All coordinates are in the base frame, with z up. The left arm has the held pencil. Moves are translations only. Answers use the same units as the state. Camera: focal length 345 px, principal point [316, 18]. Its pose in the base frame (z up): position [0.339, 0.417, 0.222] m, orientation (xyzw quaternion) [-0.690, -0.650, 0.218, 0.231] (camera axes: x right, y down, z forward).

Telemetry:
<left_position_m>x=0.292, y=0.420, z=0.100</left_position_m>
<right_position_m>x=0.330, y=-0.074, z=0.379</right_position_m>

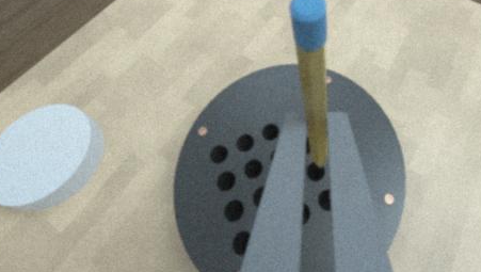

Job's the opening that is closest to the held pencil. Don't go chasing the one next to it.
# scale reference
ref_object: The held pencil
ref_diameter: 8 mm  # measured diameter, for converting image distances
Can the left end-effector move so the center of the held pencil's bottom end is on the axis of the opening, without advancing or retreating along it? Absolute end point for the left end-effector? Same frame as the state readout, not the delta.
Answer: x=0.294, y=0.417, z=0.100
